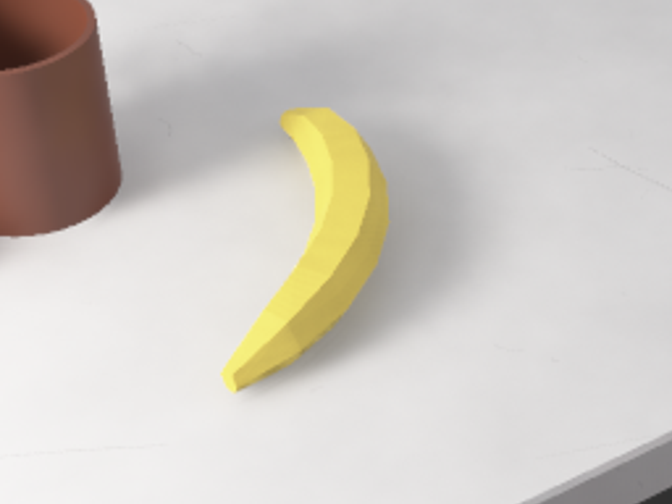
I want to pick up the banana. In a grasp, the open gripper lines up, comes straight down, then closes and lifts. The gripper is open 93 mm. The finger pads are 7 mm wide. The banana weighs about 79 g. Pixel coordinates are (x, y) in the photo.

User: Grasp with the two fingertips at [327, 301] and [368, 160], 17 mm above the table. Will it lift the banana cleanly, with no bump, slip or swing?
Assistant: No.
